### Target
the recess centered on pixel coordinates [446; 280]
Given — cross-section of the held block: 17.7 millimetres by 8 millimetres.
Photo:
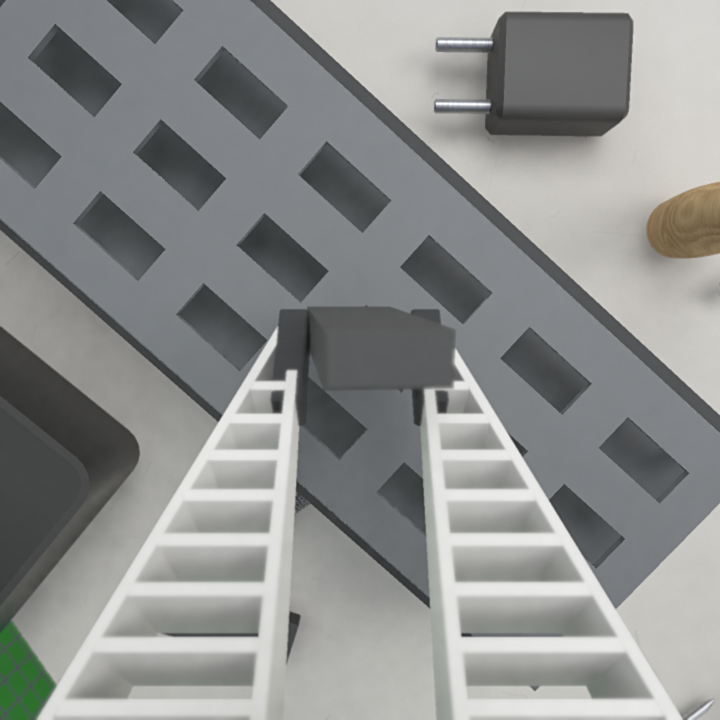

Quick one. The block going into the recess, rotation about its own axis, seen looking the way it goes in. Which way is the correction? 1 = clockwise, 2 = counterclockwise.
1
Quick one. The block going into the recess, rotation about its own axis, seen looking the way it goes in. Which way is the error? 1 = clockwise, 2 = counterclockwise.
2
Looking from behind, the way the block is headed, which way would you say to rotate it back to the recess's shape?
Clockwise.
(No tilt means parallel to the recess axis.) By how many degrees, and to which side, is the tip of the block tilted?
8° to the left
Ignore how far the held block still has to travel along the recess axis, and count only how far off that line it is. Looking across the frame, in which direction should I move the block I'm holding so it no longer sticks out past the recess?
To the right.
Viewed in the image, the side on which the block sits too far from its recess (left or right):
Left
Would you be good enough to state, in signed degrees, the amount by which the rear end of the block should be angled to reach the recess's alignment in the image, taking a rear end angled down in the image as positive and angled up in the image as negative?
-3°
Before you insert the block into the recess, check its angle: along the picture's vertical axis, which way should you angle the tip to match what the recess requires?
Down
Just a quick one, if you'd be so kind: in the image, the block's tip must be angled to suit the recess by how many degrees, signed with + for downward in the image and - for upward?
+3°
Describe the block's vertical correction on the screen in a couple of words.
Move it up
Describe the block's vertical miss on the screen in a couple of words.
Too far down
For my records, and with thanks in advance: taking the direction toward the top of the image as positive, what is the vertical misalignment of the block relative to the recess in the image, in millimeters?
-10 mm
